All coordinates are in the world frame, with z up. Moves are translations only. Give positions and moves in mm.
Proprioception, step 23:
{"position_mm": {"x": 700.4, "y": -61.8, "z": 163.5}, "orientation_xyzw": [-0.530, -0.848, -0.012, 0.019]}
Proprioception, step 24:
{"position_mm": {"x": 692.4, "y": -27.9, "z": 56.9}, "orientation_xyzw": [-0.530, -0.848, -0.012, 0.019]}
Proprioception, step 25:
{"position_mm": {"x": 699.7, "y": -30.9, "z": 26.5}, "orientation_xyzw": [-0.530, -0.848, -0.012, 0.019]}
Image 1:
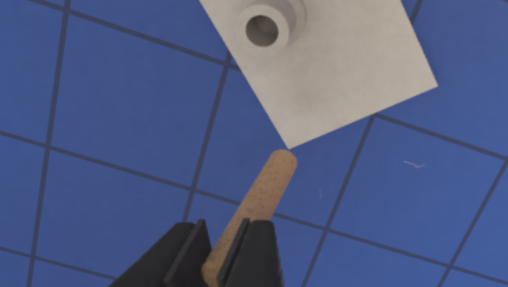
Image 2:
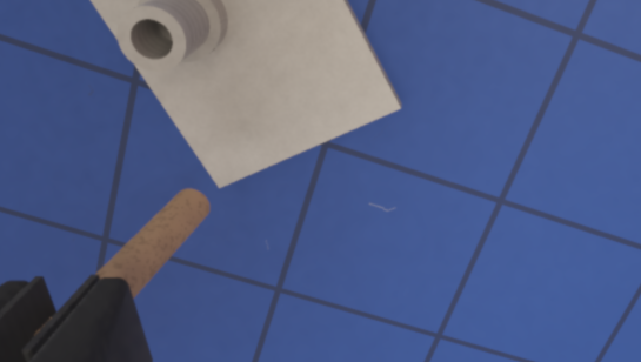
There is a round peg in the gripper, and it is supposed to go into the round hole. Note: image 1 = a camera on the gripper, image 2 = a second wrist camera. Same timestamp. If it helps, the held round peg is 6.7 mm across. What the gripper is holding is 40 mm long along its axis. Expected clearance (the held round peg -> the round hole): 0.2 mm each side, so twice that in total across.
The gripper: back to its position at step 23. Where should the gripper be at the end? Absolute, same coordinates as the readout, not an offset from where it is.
{"x": 700.4, "y": -61.8, "z": 163.5}
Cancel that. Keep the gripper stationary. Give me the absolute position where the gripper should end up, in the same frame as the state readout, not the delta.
{"x": 699.7, "y": -30.9, "z": 26.5}
